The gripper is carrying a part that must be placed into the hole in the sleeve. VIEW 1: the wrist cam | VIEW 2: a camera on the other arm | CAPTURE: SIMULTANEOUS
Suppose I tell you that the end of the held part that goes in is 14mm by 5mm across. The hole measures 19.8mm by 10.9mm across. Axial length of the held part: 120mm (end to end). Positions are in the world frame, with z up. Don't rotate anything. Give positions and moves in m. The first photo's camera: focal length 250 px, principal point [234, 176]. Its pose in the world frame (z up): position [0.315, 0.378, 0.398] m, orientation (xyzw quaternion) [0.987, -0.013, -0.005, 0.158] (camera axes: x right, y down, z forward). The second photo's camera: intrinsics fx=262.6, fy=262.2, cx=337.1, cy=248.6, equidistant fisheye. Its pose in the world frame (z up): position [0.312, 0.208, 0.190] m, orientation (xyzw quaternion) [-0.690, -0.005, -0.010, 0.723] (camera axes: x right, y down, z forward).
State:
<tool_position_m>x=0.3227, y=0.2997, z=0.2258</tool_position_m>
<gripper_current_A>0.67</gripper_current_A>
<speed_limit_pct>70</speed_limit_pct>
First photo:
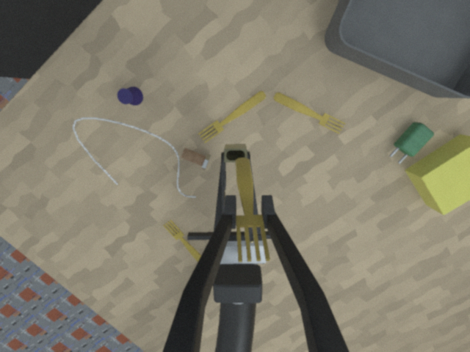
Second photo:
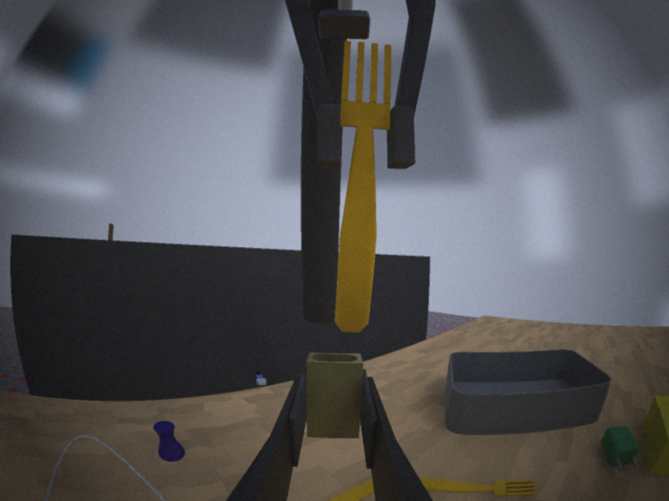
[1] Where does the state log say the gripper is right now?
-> x=0.3227, y=0.2997, z=0.2258
